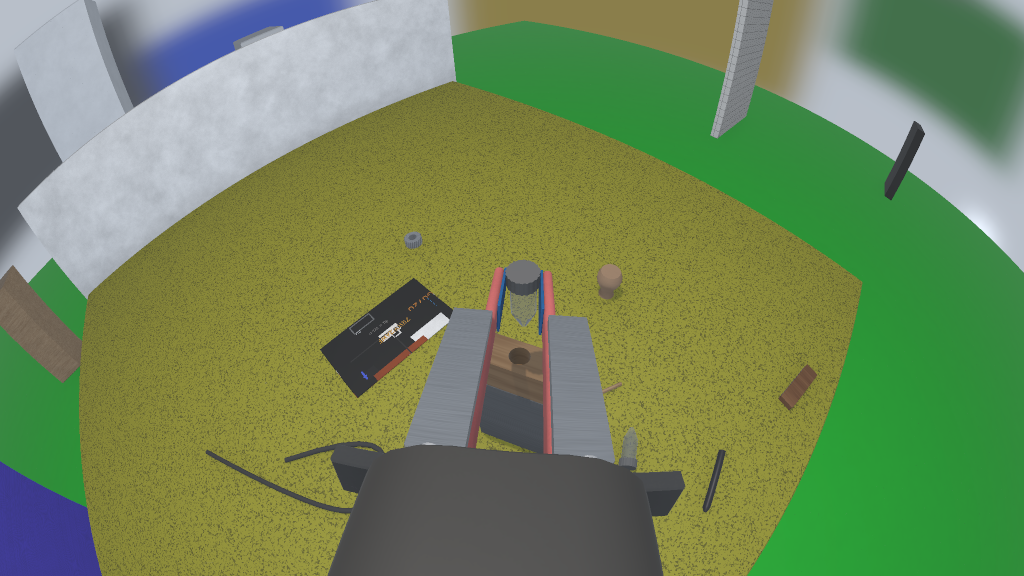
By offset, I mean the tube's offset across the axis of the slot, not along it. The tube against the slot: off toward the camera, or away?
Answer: toward the camera

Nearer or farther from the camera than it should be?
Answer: nearer

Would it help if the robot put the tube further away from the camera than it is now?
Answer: Yes

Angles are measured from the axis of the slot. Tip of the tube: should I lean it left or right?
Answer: Left.

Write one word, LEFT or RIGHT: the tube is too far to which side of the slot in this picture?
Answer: RIGHT

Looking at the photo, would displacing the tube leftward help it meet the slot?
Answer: Yes

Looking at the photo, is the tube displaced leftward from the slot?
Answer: No

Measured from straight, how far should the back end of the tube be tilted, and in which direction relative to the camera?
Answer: 4°, away from the camera

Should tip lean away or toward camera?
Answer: toward

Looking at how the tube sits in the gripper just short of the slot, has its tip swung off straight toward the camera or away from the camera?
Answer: Its tip has swung 4° away from the camera.
